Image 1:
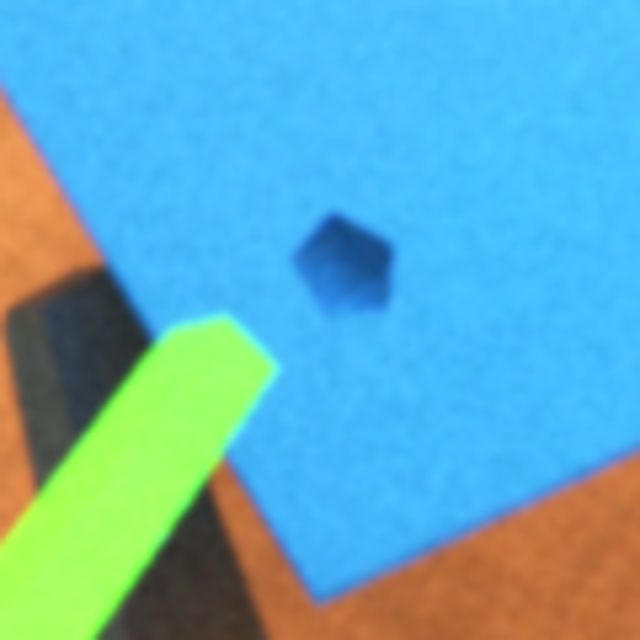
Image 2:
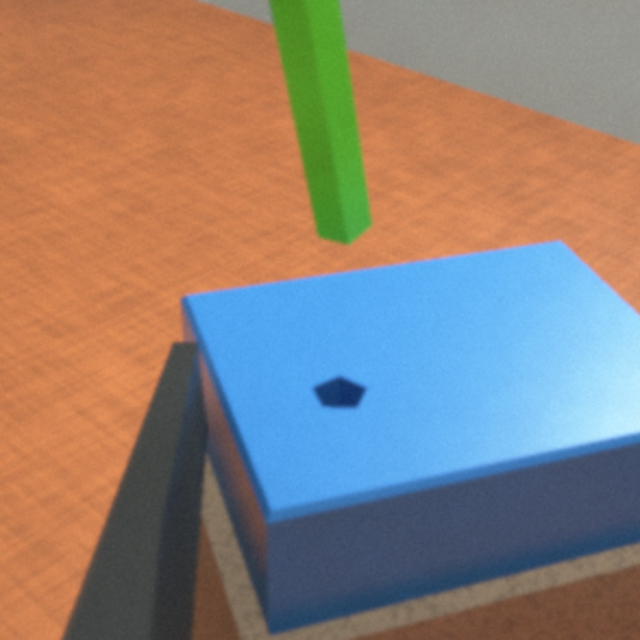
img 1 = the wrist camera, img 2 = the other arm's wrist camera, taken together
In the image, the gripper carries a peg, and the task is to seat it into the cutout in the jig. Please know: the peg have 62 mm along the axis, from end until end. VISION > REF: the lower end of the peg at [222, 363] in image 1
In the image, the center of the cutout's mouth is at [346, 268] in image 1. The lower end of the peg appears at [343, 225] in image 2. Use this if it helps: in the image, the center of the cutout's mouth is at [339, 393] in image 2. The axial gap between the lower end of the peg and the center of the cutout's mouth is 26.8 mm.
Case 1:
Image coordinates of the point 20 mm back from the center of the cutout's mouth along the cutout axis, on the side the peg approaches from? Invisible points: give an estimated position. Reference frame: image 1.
[257, 338]
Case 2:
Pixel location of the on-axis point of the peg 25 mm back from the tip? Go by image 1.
[52, 595]
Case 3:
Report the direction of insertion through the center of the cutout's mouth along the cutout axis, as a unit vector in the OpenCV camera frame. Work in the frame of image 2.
[-0.03, 0.81, 0.58]
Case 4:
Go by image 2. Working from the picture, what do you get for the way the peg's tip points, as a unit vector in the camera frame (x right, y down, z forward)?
[0.11, 0.61, 0.78]
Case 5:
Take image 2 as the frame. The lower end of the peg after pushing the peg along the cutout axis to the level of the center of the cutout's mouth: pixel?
[339, 392]
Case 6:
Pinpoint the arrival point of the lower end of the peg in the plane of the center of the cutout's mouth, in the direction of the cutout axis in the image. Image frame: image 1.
[344, 266]
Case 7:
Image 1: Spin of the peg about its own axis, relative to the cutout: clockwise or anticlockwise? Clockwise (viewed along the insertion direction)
Clockwise
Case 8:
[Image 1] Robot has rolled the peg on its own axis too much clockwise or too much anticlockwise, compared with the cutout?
clockwise
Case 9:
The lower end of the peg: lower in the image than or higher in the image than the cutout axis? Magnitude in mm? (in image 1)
Higher, 0.1 mm
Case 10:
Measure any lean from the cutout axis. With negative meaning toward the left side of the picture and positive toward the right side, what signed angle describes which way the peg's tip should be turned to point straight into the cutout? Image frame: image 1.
-6°
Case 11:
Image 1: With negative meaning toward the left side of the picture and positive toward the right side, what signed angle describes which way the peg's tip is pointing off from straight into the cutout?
+6°
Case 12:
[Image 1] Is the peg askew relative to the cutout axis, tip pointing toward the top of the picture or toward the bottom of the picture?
Up
